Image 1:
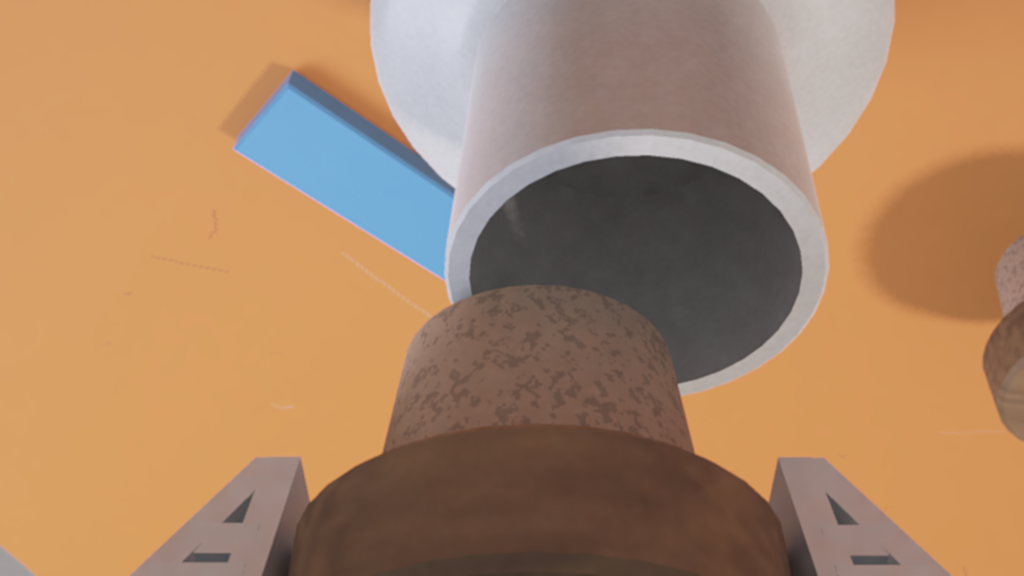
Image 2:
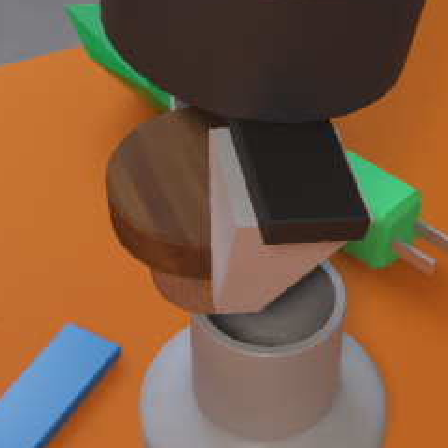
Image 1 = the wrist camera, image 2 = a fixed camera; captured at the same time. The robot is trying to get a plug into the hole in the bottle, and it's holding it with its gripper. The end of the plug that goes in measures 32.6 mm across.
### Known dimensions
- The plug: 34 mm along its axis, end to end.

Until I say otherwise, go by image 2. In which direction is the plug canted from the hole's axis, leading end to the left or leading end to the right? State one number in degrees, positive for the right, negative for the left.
1

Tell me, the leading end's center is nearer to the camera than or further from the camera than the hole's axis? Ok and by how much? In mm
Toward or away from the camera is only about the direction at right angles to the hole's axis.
Further, 6.7 mm

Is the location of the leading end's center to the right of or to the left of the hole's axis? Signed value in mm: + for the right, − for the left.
-14.3

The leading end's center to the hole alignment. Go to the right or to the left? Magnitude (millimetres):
Right, 14.3 mm

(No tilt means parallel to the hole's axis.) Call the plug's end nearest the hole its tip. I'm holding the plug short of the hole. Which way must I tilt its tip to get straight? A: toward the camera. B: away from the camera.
A

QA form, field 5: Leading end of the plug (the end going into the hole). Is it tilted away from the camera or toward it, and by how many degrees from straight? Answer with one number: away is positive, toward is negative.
3°
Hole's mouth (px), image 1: (633, 285)
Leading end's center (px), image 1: (537, 375)
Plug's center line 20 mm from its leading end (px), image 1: (538, 540)
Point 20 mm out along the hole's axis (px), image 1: (638, 448)
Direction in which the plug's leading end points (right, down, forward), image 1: [0.01, -0.74, 0.68]
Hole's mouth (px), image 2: (268, 293)
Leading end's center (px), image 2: (210, 267)
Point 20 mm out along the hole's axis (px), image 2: (270, 236)
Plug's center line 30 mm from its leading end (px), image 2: (207, 182)
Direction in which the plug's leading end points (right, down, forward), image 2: [-0.01, 0.70, 0.72]
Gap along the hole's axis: 2.0 mm
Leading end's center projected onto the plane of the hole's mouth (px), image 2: (210, 273)
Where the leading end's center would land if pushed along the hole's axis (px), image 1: (538, 361)
